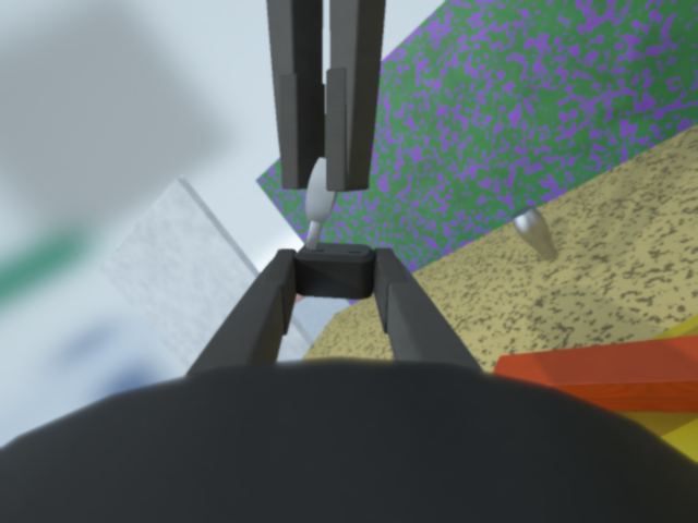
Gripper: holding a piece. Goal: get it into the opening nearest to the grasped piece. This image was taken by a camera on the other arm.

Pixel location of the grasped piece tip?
x=311, y=248
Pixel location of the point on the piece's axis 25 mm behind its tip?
x=324, y=181
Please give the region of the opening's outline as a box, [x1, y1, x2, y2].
[312, 249, 324, 251]
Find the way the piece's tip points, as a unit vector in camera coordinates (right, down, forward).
[-0.22, 0.91, 0.34]
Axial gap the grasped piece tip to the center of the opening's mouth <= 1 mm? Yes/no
Yes
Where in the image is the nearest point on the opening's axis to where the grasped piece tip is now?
x=318, y=249
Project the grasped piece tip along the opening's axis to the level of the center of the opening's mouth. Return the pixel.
x=311, y=250
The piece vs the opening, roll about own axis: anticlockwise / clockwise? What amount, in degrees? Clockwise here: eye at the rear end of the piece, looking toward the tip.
Can't tell exactly from this view: somewhere between 7.0 degrees clockwise and 39.0 degrees anticlockwise. I'd look again from closer, or from another side.
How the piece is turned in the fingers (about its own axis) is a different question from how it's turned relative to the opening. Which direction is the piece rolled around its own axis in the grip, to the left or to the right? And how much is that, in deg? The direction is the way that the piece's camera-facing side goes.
Hard to tell from this view: somewhere between 7.0 degrees left and 39.0 degrees right. I'd look again from closer, or from another side.
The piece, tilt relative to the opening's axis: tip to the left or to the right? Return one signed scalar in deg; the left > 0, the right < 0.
12.2
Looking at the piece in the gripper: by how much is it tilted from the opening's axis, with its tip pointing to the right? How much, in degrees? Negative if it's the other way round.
-12.2
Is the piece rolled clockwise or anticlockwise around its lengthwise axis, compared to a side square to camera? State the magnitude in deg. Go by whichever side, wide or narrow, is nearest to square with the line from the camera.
Unclear from this view: probably between 28.0 degrees clockwise and 17.0 degrees anticlockwise. I'd look again from closer, or from another side.
